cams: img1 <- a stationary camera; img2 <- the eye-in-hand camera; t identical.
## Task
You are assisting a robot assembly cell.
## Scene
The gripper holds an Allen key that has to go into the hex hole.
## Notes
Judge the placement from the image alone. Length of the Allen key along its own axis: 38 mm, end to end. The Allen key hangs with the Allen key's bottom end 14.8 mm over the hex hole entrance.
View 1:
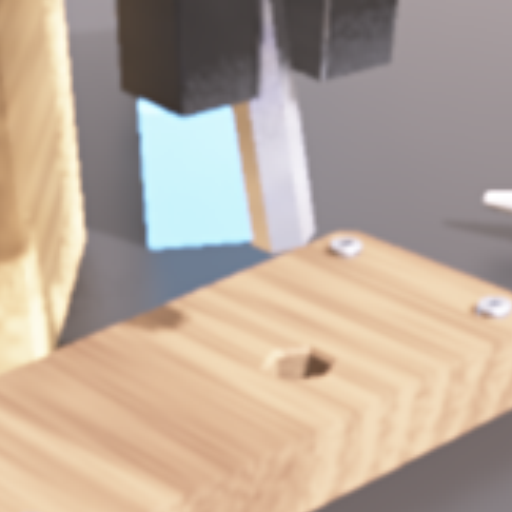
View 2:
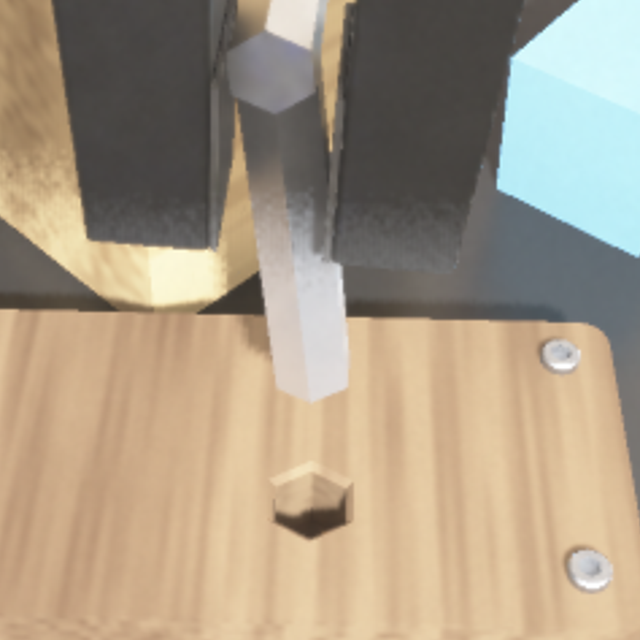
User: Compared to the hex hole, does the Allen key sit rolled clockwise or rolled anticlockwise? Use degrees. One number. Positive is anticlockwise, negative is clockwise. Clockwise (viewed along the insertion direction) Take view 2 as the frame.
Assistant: -3

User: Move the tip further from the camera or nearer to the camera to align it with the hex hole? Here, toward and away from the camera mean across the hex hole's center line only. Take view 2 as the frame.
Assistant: Nearer

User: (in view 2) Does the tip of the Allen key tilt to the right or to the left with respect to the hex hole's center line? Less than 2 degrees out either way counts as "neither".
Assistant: Right

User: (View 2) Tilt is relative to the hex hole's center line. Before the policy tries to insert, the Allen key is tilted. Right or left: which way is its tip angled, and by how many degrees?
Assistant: Right, 5 degrees

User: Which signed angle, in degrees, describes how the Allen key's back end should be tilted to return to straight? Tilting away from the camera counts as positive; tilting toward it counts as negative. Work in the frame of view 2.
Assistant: -4°

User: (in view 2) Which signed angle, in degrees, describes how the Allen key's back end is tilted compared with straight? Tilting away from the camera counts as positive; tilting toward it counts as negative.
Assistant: +4°
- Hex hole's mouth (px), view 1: (298, 363)
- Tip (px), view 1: (283, 241)
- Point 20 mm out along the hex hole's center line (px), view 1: (295, 204)
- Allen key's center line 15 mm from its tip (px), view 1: (265, 116)
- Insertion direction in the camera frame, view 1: [0.08, 0.81, 0.59]
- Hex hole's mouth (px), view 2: (310, 500)
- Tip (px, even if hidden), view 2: (313, 377)
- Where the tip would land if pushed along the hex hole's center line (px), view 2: (312, 480)
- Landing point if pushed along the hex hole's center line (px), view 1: (286, 356)

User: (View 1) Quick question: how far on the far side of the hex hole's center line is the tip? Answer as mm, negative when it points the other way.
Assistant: 2
